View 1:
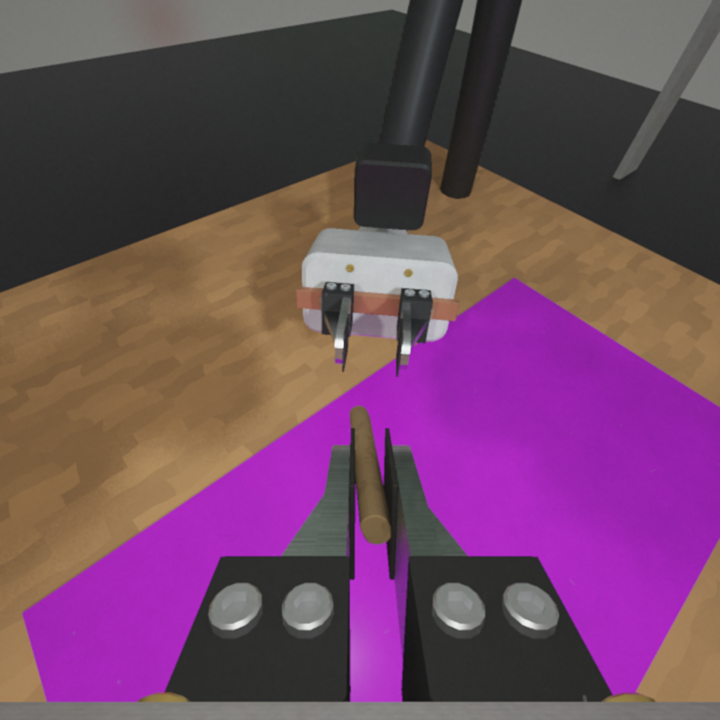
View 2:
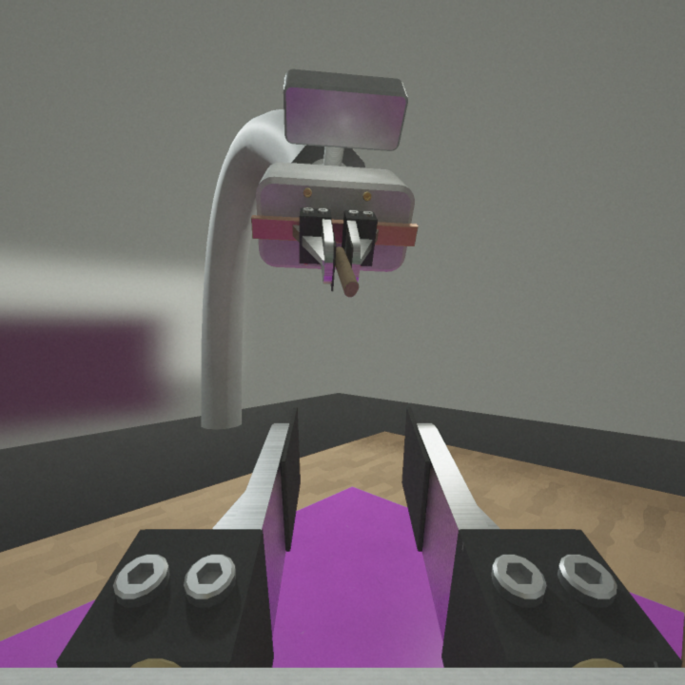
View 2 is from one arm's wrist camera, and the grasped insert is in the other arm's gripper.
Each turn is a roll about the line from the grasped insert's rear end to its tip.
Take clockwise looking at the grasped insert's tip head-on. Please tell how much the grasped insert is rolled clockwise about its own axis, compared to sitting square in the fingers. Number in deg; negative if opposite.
22
